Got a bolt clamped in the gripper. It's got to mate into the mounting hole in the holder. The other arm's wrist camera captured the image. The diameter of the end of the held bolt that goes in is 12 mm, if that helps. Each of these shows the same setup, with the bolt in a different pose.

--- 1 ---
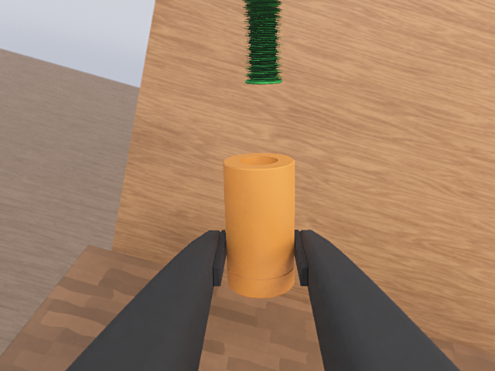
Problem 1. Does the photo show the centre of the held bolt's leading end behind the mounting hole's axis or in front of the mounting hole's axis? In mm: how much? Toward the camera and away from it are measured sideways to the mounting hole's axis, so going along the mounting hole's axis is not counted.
In front, 0.1 mm

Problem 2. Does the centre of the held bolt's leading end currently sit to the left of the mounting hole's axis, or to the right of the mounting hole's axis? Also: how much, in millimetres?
Right, 2.0 mm

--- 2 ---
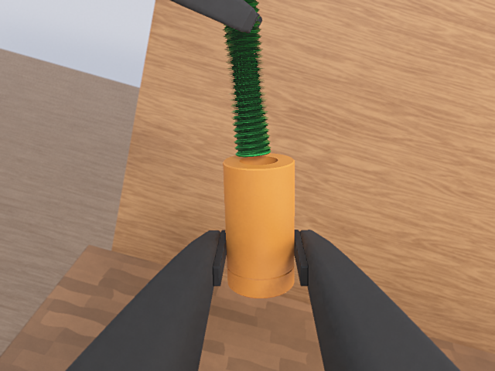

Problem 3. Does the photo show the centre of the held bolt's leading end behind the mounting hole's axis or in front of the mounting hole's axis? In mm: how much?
Behind, 1.7 mm

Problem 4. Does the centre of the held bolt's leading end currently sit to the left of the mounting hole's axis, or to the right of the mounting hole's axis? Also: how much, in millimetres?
Left, 1.7 mm

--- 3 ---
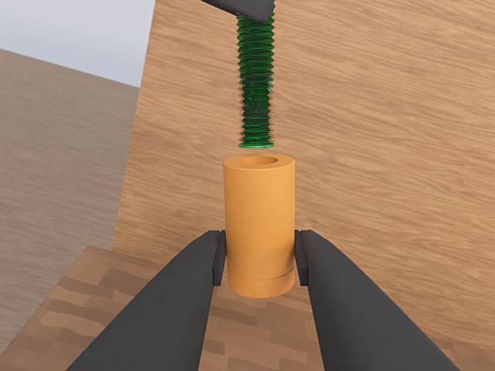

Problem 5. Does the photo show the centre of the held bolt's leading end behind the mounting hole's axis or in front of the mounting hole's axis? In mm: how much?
In front, 1.4 mm

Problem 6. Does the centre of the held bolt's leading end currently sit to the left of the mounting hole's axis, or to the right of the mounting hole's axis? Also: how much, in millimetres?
Left, 0.7 mm

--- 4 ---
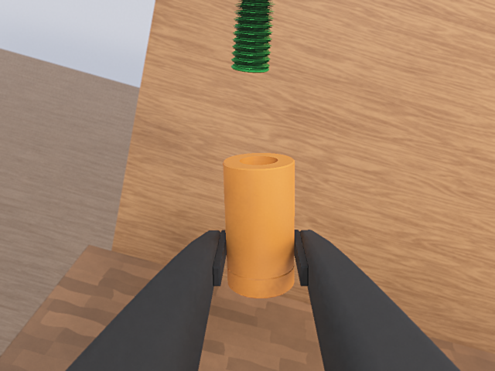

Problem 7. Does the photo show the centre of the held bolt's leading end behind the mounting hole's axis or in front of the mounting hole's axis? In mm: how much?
In front, 0.2 mm

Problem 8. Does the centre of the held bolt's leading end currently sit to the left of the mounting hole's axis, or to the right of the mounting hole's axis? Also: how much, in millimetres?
Left, 2.1 mm

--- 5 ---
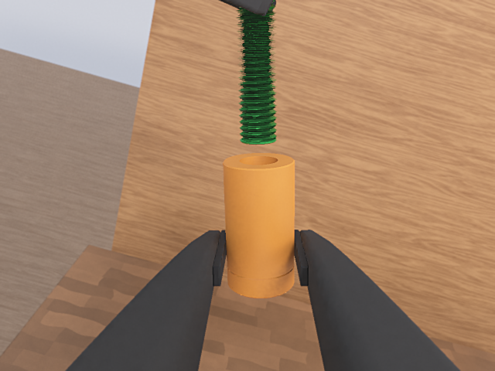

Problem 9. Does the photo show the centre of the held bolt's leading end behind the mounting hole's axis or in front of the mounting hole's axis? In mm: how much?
0.0 mm

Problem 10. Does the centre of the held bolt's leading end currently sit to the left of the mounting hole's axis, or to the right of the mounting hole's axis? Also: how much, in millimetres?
0.0 mm

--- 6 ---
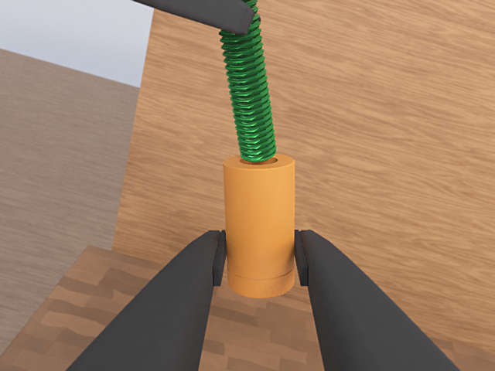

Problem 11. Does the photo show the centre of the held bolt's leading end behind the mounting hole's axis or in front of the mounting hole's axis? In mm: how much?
0.0 mm

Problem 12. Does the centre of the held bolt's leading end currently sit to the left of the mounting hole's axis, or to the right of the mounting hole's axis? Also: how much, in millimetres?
0.0 mm

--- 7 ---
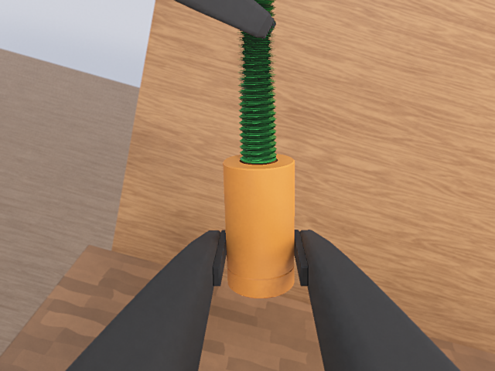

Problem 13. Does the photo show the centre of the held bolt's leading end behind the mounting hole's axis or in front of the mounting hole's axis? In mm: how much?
Behind, 0.1 mm

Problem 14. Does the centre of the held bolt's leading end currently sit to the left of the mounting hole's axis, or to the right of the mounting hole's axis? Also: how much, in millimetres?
Left, 0.1 mm

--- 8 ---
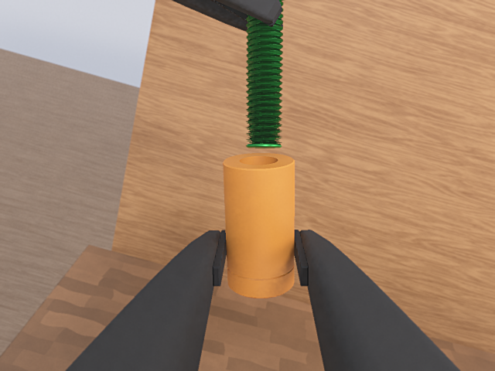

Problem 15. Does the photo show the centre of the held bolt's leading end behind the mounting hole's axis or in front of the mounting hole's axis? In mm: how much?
Behind, 2.0 mm

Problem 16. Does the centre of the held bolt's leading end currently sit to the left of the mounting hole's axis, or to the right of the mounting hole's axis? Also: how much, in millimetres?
Right, 1.7 mm
